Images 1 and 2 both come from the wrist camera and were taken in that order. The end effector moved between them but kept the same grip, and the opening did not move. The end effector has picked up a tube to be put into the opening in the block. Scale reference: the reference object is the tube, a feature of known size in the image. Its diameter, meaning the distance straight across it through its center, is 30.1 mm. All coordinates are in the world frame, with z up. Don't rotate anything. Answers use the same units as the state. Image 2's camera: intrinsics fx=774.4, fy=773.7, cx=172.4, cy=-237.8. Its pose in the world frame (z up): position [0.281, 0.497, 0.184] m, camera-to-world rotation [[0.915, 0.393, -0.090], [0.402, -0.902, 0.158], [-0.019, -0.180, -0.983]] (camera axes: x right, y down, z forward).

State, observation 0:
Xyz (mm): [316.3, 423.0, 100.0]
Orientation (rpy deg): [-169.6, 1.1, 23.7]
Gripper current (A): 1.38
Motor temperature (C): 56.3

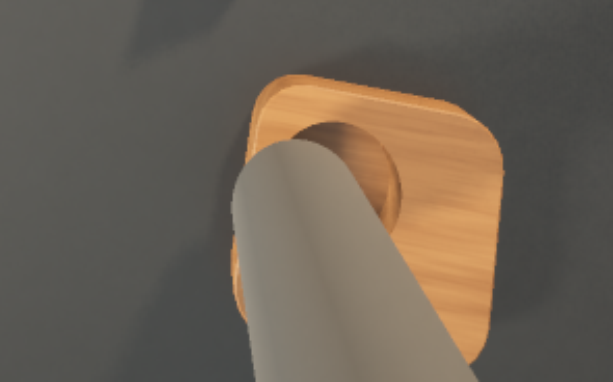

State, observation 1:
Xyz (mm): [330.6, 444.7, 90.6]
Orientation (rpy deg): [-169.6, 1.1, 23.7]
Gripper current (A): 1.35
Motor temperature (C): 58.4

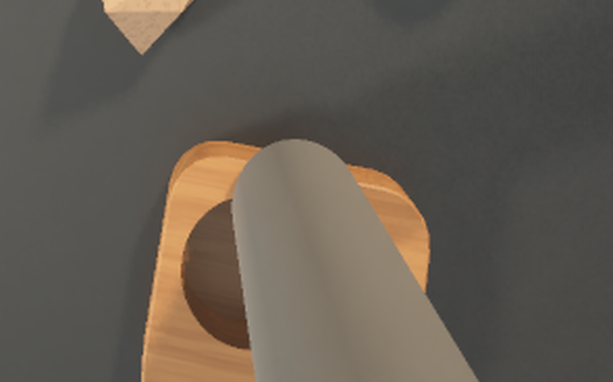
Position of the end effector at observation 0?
[316.3, 423.0, 100.0]
